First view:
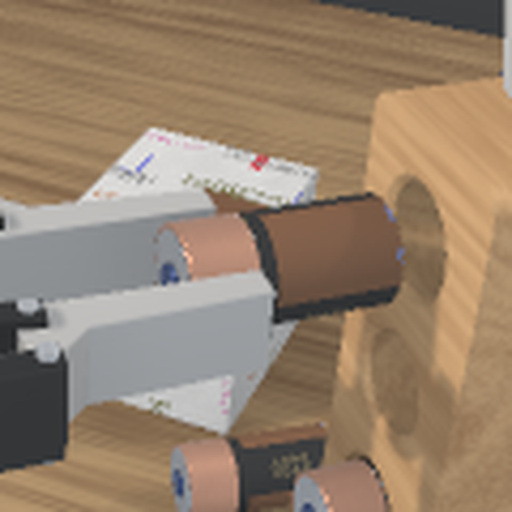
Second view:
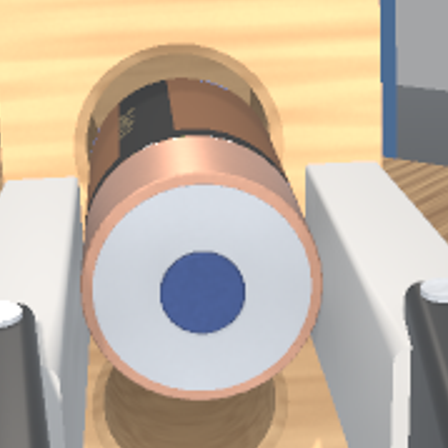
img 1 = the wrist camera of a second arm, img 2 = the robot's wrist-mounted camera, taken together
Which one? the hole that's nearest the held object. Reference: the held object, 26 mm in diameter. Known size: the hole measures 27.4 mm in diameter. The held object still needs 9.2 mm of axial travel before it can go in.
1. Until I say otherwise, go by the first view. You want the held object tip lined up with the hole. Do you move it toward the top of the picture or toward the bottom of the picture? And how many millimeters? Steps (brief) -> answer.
Tip at [378, 248], hole at [413, 239]
Gap along the axis ≈ 9.2 mm
Pushed straight in, it lands at [413, 242]
Its miss has a component of 2.2 px toward the bottom of the picture
Scale that way ≈ 4.32 px/mm
Offset = 2.2 / 4.32 = 0.5 mm
Final answer: 0.5 mm up
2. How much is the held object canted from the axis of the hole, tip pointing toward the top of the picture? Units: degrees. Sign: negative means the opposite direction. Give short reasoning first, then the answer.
Tip at [378, 248]
50 mm back along its center line: [172, 281]
If it were straight, that would be at [172, 281]
The difference has a component of 0.0 px toward the top of the picture
At about 4.59 px/mm, that's 0.0 / 4.59 = 0.0 mm
Its rear end leans asin(0.0 / 50) = 0° that way
Final answer: 0
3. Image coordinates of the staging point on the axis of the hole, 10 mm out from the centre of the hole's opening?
[375, 246]
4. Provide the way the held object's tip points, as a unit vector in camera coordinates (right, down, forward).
[0.97, -0.10, 0.24]
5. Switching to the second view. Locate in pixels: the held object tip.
[182, 167]
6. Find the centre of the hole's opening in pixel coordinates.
[179, 147]
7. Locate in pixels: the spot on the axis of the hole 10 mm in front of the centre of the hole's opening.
[182, 164]
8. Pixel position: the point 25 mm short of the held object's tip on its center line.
[190, 220]
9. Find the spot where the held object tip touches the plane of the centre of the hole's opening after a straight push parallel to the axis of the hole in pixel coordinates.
[179, 151]
